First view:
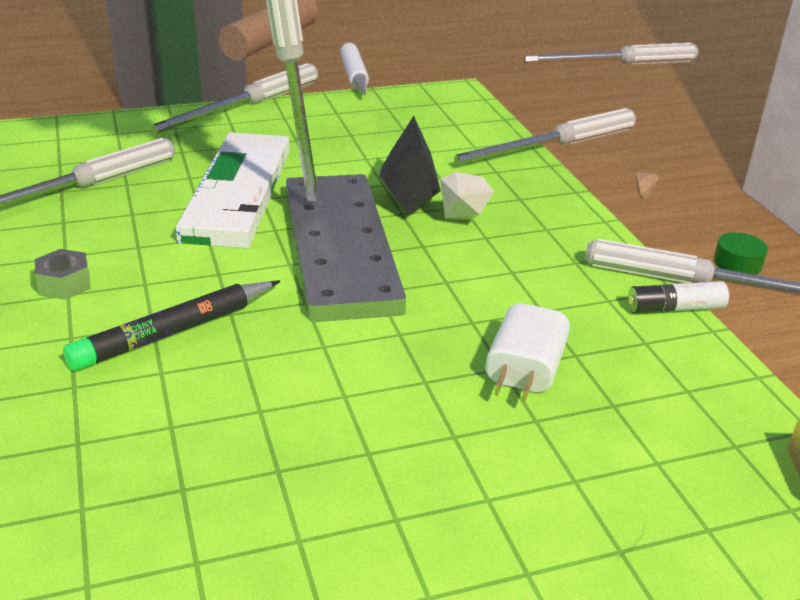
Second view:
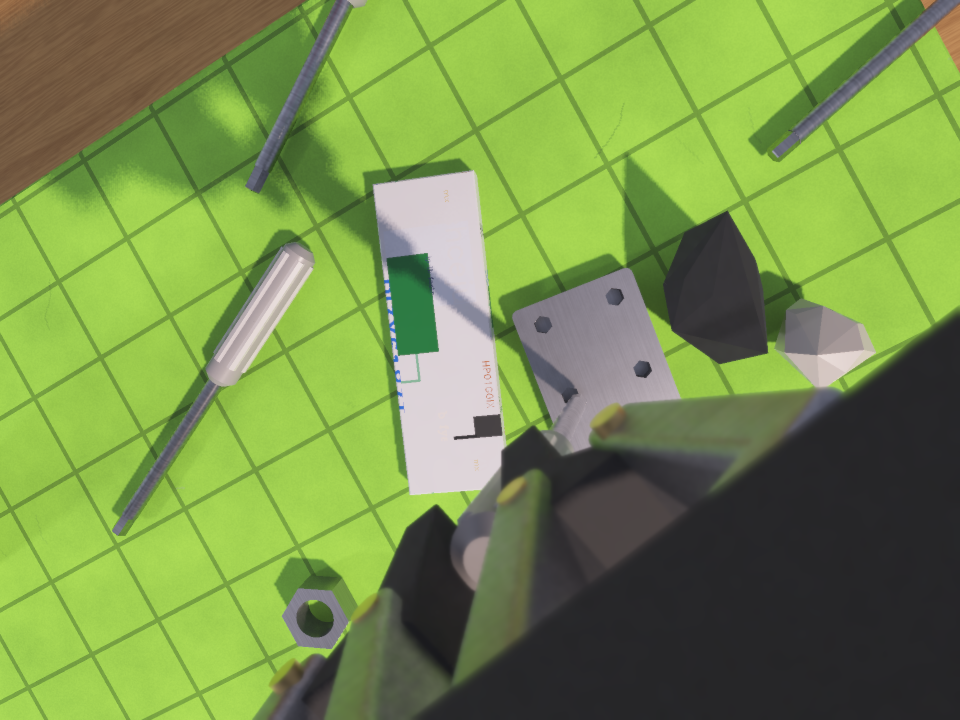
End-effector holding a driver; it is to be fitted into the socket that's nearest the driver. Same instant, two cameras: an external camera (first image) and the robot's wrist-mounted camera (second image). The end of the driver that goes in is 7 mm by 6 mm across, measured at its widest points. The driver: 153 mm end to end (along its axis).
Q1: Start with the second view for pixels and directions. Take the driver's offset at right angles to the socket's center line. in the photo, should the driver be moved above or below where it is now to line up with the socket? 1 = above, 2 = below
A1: 1
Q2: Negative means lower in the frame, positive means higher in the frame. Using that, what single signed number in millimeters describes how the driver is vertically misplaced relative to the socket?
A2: -1 mm
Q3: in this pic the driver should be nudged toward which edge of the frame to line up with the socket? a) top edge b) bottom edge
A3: a
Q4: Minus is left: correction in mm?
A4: -3 mm
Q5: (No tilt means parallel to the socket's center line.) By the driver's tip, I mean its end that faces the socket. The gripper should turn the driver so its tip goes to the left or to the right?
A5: So the tip goes to the left.
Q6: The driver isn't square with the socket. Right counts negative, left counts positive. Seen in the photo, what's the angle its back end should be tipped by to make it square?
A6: -7°
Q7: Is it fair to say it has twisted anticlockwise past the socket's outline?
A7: Yes
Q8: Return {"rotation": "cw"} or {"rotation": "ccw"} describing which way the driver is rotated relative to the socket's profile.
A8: {"rotation": "ccw"}
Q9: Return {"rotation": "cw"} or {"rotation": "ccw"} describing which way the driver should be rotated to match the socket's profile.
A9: {"rotation": "cw"}
